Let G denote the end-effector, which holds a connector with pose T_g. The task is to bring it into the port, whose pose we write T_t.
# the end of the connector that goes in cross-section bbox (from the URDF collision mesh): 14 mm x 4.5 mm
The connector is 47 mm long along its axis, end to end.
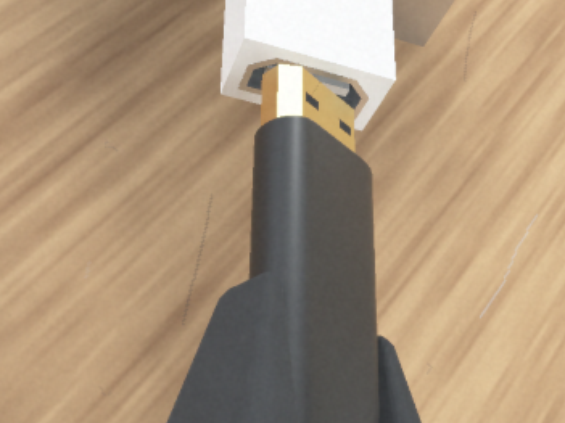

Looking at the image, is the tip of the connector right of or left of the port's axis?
Right
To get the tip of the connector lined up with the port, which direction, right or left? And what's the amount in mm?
Left, 1.0 mm
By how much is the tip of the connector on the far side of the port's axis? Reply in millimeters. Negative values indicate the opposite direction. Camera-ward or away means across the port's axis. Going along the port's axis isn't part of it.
-2.5
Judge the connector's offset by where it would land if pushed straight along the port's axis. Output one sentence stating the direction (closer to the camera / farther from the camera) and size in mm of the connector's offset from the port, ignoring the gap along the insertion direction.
The connector is 2.5 mm closer to the camera.
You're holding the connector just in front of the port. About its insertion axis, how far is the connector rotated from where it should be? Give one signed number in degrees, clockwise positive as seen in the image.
+28°
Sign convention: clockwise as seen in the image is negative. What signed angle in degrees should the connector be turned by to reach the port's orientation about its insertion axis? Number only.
28
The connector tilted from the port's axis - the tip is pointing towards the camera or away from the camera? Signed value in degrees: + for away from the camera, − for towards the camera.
0
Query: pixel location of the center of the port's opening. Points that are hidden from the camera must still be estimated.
(307, 87)
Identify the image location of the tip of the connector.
(314, 95)
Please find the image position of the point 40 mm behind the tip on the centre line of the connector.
(314, 391)
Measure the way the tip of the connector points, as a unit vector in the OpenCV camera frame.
[0.00, -0.90, 0.44]
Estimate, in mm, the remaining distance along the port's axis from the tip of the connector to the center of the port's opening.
3.6 mm
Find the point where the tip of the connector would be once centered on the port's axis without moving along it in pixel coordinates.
(307, 109)
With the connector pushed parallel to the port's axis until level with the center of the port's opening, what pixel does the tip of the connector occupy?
(314, 73)
